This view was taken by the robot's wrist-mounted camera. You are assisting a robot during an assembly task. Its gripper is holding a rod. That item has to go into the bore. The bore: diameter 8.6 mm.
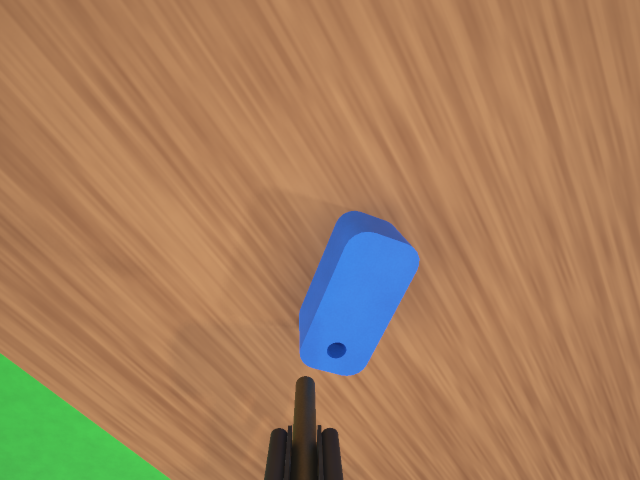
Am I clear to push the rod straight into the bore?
Not yet. Tilt the rod's rear end 10° farther from the camera, pivoting on its tip. Shift the rod 0.0135 m right and 0.0091 m farther from the camera. Then push it straight in.
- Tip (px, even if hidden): (305, 383)
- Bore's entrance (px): (336, 350)
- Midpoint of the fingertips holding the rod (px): (304, 440)
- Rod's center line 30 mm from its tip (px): (304, 457)
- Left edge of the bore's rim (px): (326, 351)
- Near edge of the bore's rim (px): (335, 342)
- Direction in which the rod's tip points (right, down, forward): [-0.03, -0.19, 0.98]
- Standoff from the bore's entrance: 0.0254 m
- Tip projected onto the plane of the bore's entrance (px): (303, 337)
